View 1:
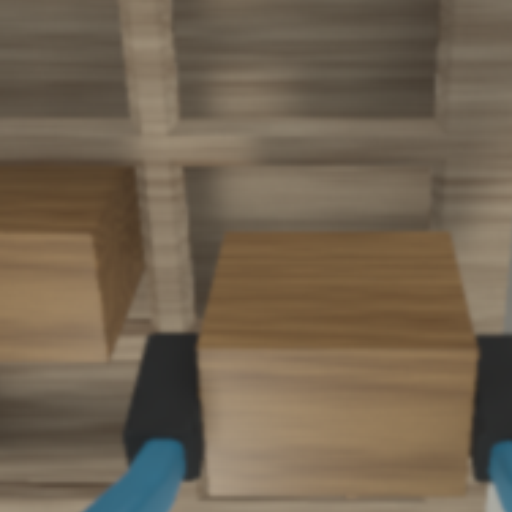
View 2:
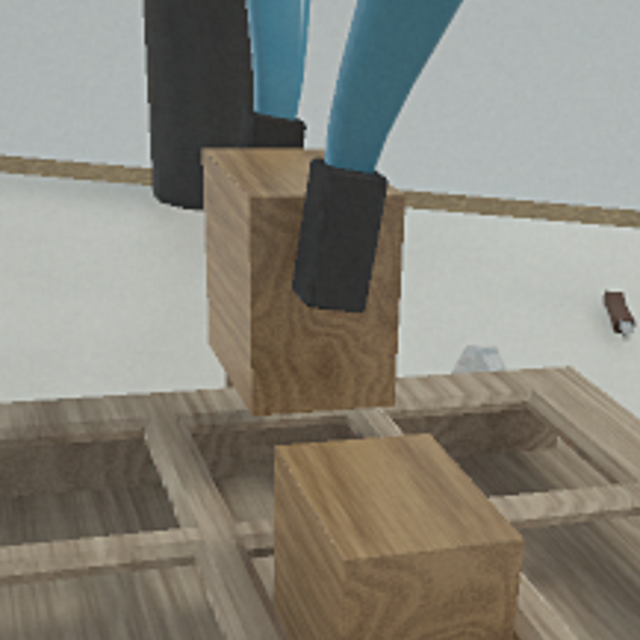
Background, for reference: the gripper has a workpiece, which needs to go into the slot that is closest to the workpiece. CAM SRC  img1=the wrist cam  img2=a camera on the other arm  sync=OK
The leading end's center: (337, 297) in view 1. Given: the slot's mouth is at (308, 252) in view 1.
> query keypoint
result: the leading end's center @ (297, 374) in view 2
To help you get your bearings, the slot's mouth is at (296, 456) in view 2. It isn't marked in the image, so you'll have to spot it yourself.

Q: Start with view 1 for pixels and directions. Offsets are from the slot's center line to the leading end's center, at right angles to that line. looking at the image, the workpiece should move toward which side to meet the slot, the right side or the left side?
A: the left side
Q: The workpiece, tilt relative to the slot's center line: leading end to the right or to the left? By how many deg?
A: 0°
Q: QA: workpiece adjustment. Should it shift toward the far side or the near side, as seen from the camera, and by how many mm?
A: Near side, 1.2 mm
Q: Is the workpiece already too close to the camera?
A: No
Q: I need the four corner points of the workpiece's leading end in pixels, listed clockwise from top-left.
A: (225, 230), (450, 231), (442, 359), (232, 358)
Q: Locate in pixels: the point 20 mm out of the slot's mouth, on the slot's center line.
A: (304, 311)
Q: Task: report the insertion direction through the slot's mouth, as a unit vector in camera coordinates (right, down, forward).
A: [0.02, -0.45, 0.89]
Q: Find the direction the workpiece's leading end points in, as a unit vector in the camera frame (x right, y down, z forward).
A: [0.02, -0.45, 0.89]
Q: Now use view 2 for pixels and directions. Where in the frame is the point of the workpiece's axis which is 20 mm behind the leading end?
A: (298, 258)
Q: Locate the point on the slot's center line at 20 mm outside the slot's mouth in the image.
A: (297, 346)
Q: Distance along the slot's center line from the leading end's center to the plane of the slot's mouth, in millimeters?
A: 13.2 mm
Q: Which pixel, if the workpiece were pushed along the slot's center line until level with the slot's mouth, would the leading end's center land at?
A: (296, 444)
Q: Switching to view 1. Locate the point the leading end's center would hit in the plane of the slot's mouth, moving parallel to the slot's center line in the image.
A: (337, 259)
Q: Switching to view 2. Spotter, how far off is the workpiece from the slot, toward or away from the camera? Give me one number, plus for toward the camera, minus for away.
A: -5.3 mm
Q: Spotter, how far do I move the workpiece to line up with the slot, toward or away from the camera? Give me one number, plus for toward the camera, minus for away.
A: +5.3 mm
